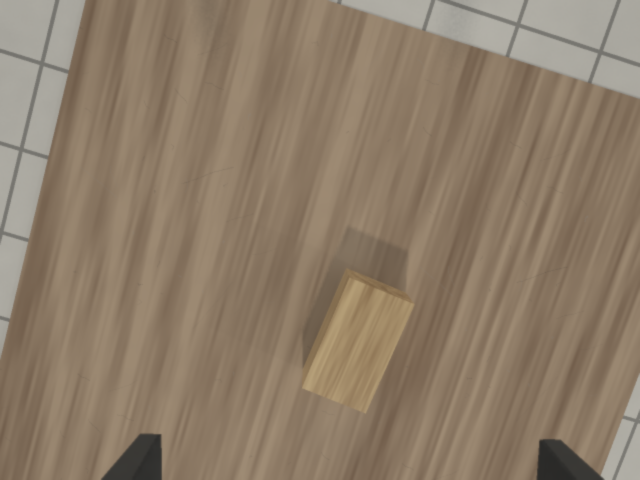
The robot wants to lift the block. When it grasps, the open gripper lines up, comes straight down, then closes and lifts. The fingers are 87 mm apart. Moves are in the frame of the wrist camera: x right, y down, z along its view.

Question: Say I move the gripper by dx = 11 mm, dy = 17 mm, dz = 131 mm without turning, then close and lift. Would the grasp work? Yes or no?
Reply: Yes

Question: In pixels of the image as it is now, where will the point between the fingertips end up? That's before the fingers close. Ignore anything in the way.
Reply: (359, 388)

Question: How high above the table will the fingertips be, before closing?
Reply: 8 mm

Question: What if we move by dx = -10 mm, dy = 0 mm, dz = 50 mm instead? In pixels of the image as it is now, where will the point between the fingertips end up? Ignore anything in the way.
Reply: (309, 403)

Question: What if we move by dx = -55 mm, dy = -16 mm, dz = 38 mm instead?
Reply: (161, 362)

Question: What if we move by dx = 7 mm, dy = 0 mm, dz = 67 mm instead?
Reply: (358, 389)

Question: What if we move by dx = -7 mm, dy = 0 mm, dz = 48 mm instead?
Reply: (319, 405)

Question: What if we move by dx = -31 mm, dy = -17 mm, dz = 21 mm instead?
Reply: (233, 371)

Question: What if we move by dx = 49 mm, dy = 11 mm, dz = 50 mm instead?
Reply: (496, 438)
